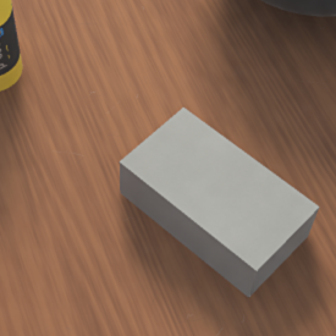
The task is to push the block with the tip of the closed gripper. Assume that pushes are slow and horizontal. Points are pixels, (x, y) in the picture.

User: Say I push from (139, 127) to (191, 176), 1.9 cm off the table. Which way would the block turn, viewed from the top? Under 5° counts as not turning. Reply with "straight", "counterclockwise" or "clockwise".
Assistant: straight
